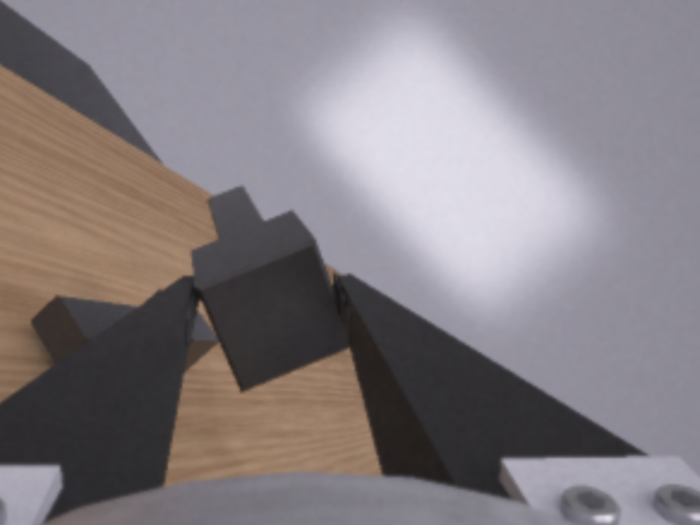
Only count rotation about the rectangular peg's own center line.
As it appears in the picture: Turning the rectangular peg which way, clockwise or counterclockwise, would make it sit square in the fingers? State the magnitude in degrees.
20° clockwise

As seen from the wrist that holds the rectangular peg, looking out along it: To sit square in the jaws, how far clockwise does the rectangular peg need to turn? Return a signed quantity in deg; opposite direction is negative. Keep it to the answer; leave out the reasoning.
20

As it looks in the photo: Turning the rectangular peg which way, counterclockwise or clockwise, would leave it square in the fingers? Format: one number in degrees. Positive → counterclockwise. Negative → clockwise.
-20
